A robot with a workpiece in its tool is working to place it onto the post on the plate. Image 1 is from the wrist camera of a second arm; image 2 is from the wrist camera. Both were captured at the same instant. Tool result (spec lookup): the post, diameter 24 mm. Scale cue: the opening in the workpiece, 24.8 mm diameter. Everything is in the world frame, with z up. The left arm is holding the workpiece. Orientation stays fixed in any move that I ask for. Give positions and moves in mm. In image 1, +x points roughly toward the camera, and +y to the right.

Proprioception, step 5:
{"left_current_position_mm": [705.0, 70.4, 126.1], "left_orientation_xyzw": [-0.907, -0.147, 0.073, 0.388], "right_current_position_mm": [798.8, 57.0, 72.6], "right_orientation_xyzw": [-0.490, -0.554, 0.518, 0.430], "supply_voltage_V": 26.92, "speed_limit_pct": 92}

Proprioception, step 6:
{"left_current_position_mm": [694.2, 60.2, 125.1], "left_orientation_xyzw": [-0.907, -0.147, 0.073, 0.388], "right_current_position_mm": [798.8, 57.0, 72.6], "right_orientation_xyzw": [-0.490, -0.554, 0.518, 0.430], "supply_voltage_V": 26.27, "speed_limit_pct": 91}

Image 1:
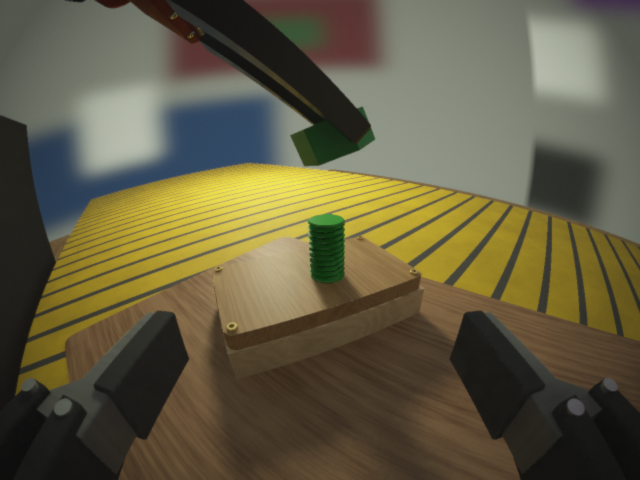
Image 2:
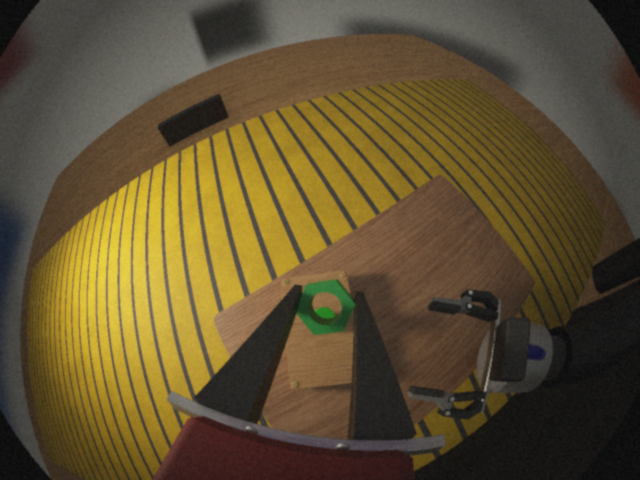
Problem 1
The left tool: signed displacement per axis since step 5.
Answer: [-10.8, -10.2, -1.0]
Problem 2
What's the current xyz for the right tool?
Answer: [798.8, 57.0, 72.6]
